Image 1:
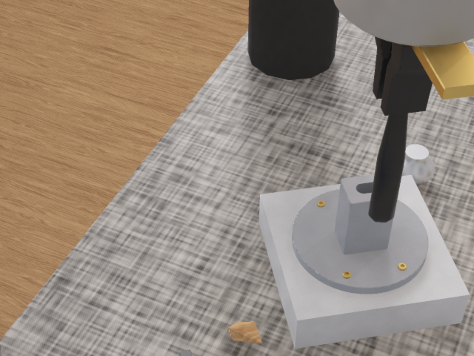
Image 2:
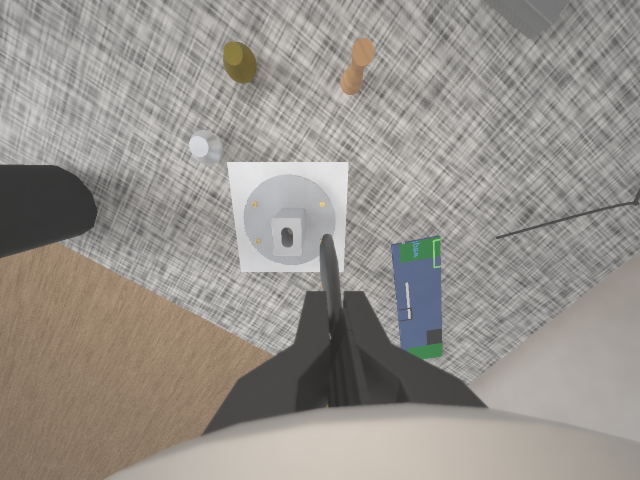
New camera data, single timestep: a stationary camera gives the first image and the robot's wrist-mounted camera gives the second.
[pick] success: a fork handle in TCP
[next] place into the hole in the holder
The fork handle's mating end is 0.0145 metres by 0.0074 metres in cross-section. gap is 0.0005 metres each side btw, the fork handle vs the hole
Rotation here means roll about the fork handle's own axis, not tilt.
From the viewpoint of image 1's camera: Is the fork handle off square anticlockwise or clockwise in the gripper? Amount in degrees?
clockwise, 16°
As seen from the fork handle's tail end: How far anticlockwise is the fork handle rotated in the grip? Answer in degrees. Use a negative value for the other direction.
-16
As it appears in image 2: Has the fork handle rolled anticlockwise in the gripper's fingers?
no
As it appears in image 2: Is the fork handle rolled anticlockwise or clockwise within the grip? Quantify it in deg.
clockwise, 16°
